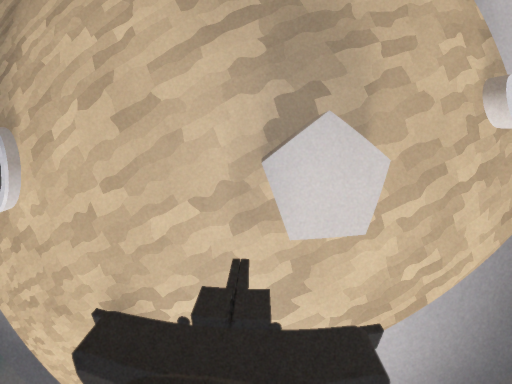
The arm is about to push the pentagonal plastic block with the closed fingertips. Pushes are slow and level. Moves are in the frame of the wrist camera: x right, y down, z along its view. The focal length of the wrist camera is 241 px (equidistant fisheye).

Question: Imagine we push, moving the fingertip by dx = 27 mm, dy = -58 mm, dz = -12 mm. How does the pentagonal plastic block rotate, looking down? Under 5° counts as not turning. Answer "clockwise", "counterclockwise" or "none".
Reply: clockwise
